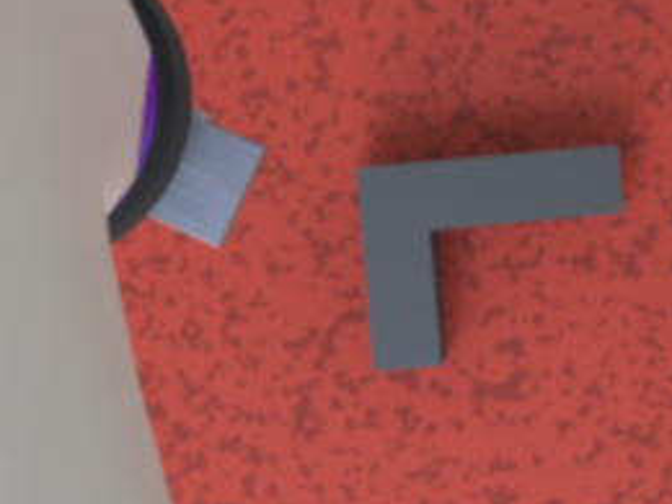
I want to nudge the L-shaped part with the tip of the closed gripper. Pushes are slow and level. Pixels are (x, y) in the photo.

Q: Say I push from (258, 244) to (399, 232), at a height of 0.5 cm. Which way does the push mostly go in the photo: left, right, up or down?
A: right

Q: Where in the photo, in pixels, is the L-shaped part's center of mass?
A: (462, 227)

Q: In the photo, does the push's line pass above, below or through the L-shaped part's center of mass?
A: Through it

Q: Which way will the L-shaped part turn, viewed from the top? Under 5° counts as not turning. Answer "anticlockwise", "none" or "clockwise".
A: none
